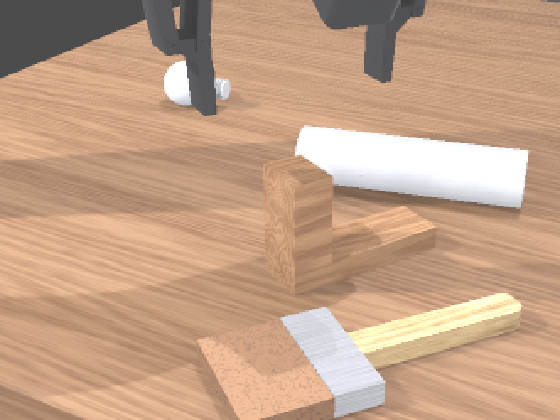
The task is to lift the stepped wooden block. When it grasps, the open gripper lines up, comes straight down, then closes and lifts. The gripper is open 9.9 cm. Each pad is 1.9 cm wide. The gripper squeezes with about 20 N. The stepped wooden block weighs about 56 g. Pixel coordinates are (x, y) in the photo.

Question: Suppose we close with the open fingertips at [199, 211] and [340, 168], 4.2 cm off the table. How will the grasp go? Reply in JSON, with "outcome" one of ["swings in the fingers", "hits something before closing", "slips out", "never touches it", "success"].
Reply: {"outcome": "never touches it"}
